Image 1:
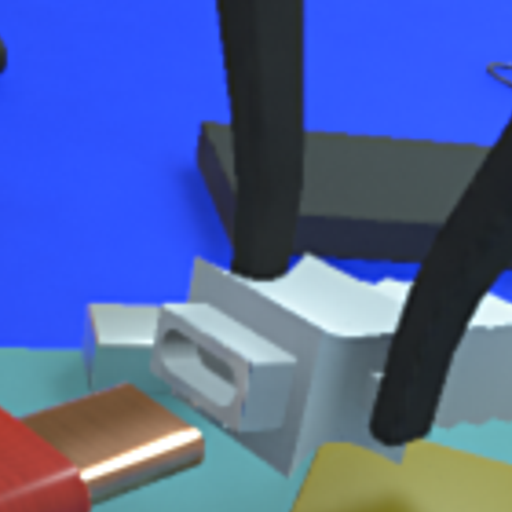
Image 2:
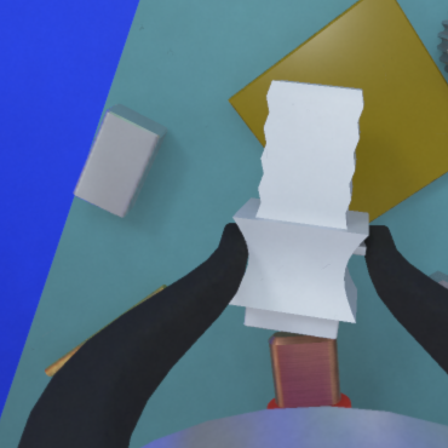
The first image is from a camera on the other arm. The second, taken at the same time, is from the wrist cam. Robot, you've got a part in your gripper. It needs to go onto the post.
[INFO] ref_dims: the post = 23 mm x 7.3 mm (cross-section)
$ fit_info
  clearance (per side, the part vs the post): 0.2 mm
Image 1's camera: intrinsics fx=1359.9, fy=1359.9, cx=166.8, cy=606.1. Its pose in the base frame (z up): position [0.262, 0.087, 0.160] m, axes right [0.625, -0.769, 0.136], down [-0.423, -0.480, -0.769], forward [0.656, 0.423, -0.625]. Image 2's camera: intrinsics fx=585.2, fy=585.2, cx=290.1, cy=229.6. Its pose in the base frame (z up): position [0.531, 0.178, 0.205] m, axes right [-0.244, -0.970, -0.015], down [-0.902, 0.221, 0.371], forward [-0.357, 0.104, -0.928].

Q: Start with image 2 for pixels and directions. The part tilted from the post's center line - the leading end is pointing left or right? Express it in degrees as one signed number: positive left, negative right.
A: +11
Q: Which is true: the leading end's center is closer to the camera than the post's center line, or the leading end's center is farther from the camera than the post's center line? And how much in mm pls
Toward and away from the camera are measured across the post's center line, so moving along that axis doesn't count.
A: 7.1 mm closer
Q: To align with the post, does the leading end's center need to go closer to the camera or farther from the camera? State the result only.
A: Farther
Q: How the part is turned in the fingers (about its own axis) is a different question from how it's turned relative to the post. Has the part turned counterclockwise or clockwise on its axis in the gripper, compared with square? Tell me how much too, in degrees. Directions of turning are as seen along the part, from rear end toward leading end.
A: 6 degrees clockwise
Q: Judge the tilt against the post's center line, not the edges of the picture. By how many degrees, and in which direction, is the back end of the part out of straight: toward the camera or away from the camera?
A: 6°, away from the camera
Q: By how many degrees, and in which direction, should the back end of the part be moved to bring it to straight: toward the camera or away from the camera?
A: 6°, toward the camera
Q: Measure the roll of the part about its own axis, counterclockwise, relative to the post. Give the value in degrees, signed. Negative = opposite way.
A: -6
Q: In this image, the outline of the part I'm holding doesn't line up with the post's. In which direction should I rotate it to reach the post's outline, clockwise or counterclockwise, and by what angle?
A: Counterclockwise, 6°.
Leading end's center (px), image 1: [197, 366]
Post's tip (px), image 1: [167, 421]
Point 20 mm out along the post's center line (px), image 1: [248, 392]
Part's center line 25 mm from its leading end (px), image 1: [308, 359]
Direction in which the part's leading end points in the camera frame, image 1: [-0.83, 0.15, -0.54]
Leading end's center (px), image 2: [292, 324]
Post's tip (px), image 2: [302, 332]
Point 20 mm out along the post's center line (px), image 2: [297, 279]
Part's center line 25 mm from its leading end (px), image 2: [300, 248]
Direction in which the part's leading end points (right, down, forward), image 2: [-0.10, 0.96, 0.26]
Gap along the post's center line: 7.9 mm
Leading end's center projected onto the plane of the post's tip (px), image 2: [294, 345]
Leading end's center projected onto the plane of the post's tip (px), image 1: [163, 378]
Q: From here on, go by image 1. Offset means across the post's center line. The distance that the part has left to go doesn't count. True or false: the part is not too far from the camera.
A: True
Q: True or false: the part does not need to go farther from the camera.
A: False
